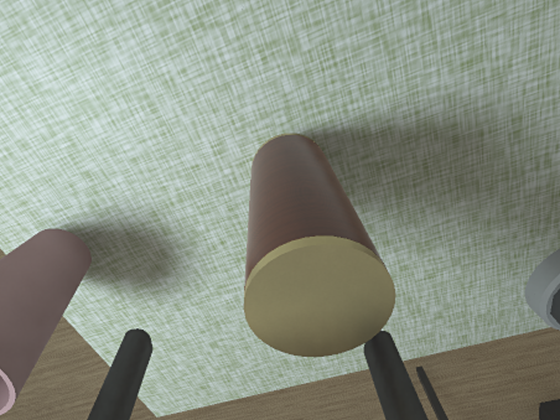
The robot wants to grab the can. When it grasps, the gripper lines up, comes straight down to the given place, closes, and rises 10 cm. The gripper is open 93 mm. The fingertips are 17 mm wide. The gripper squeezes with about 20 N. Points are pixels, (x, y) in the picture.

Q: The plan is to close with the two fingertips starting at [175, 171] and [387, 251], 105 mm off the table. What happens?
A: It slips out as the fingers close.
